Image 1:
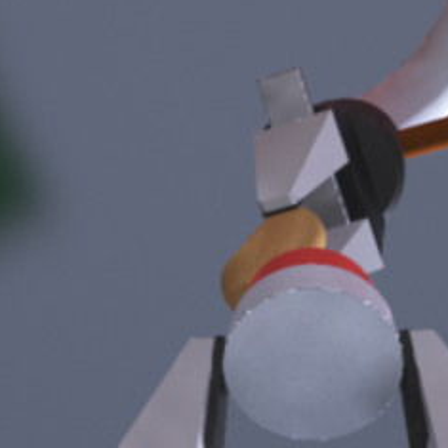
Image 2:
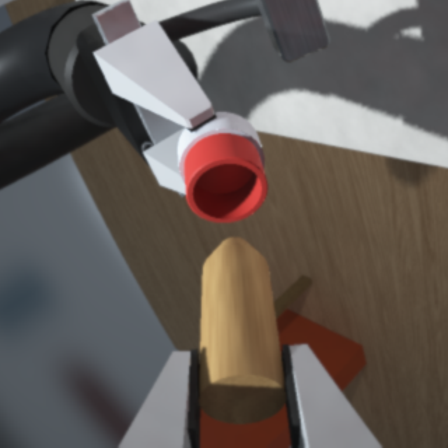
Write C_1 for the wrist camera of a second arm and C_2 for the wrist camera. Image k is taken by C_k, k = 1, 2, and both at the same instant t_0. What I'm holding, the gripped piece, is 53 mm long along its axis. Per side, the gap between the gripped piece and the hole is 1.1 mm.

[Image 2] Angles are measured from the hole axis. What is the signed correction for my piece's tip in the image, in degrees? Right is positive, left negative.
-4°
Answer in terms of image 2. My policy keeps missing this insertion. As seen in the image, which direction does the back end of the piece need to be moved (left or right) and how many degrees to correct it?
Right, 4 degrees
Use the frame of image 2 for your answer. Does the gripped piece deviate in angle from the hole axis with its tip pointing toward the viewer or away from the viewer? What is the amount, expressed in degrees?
away, 8°
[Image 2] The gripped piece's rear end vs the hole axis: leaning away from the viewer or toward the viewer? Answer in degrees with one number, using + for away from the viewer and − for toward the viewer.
-8
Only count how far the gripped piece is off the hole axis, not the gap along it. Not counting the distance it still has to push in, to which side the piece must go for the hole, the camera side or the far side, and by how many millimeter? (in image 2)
To the camera side, 12.3 mm.
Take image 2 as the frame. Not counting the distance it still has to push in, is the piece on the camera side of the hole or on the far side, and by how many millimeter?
On the far side, 12.3 mm.
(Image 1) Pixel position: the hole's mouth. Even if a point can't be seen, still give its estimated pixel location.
(311, 307)
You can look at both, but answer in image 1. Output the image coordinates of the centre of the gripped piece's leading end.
(250, 302)
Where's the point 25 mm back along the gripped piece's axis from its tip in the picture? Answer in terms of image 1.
(273, 266)
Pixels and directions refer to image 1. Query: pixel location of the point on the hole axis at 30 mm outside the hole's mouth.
(309, 254)
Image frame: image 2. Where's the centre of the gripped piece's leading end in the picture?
(234, 248)
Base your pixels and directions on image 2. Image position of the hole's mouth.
(227, 192)
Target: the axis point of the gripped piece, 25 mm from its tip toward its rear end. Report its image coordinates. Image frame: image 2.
(237, 308)
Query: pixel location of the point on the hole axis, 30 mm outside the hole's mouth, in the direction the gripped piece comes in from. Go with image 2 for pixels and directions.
(241, 266)
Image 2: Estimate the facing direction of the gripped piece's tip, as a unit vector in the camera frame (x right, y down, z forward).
[-0.03, -0.36, 0.93]
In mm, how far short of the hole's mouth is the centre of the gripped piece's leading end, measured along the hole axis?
10.7 mm
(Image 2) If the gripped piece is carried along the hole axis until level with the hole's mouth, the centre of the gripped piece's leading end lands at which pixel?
(230, 224)
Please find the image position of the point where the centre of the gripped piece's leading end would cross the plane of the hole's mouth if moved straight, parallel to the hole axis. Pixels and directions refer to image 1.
(246, 324)
